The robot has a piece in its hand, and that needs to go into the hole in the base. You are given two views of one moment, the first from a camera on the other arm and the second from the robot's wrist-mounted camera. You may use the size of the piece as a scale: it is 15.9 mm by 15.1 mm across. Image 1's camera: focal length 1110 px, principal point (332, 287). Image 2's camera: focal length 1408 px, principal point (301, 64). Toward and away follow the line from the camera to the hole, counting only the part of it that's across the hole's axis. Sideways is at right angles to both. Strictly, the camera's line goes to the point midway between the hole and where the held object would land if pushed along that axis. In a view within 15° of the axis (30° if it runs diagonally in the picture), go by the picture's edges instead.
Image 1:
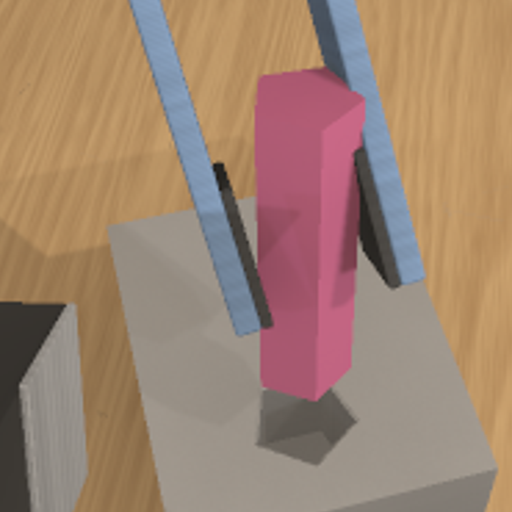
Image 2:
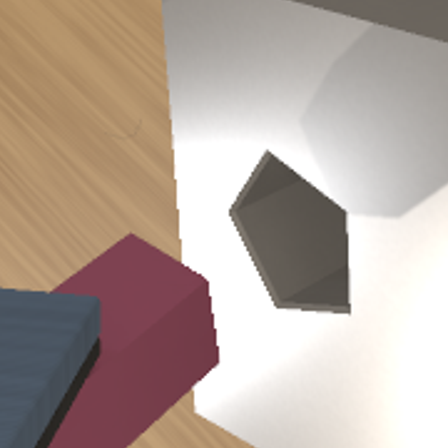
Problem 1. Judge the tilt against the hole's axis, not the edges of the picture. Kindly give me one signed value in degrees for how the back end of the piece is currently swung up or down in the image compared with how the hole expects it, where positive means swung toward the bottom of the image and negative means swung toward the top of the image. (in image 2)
+9°
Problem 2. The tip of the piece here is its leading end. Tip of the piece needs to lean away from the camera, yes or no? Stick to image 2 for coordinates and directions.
No
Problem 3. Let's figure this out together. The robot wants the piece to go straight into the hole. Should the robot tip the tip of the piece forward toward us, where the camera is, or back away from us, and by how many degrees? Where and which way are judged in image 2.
Forward toward us, 6 degrees.
